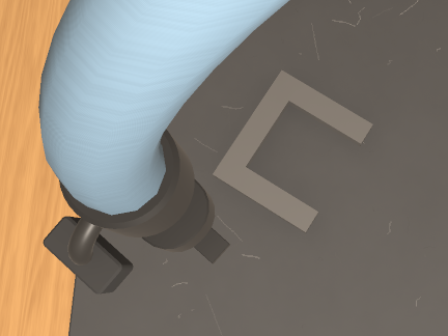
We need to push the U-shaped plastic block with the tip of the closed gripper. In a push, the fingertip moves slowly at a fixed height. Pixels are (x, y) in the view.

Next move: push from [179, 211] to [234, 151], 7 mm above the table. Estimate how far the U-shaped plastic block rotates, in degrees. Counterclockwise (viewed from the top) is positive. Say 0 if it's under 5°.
-10
